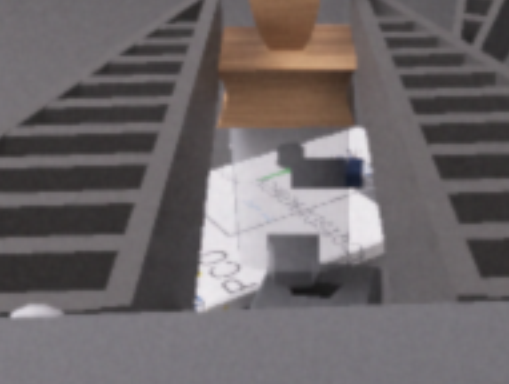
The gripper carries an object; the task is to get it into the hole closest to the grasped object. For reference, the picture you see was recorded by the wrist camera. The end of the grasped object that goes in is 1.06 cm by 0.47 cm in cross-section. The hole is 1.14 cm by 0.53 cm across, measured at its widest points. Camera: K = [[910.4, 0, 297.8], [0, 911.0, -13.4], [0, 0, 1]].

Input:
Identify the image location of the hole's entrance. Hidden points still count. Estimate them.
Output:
(312, 289)
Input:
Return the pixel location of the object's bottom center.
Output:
(293, 279)
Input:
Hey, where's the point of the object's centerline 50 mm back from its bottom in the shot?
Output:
(287, 54)
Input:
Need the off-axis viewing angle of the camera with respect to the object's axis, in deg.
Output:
50°
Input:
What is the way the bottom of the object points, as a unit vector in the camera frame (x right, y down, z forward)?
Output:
[0.02, 0.93, 0.37]
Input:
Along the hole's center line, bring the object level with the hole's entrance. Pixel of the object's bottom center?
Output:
(293, 281)
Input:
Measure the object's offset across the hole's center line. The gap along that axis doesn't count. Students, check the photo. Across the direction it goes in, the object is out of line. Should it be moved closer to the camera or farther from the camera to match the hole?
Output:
Closer
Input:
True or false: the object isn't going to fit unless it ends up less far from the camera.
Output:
True
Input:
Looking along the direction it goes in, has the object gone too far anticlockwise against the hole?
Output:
Yes
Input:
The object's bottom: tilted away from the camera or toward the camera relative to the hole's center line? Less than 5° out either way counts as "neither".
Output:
away
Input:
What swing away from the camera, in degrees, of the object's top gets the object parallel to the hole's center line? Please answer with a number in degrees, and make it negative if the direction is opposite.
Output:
8
